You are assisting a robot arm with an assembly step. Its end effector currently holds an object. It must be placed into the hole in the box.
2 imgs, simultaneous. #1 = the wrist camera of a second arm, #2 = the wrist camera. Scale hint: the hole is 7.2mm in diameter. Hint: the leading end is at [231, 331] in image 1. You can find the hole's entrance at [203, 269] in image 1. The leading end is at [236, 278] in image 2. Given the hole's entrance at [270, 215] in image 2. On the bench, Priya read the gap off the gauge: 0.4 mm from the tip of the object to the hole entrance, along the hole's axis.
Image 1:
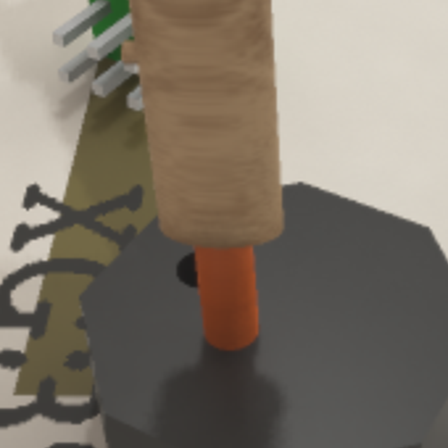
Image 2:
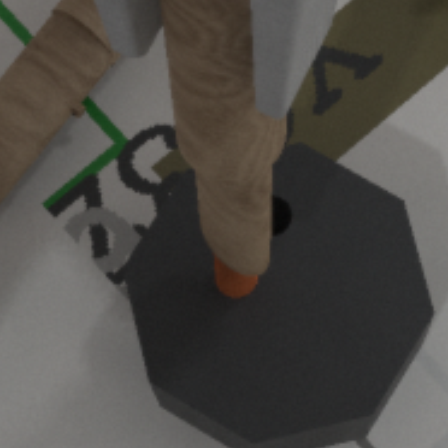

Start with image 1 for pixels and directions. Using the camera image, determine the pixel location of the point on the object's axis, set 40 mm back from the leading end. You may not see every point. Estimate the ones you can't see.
[204, 49]

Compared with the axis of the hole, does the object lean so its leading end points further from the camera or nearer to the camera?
nearer

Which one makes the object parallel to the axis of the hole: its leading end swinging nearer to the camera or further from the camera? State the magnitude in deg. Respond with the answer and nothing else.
further, 5 deg

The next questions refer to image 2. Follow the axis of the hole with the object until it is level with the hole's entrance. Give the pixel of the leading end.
[236, 279]

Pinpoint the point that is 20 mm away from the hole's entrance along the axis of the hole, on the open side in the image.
[268, 171]

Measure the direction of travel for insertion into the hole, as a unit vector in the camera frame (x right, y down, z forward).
[0.02, 0.17, 0.99]

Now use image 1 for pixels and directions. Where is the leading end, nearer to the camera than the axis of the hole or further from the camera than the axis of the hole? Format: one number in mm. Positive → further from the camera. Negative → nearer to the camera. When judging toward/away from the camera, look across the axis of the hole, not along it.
-12.1

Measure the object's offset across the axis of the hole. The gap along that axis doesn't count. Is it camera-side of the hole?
Yes.

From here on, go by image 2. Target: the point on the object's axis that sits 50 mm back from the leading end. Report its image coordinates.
[231, 135]

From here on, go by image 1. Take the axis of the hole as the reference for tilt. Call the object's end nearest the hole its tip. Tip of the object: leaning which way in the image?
Right

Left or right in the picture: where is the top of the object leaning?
Left

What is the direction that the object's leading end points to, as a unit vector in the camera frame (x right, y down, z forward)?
[0.04, 0.78, 0.62]

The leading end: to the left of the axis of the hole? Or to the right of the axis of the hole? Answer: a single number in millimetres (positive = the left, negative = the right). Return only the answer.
-3.2

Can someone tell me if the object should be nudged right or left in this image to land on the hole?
It should be nudged left.

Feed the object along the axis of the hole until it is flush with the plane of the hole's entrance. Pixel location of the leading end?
[231, 334]

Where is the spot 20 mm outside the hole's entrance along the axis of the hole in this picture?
[195, 151]
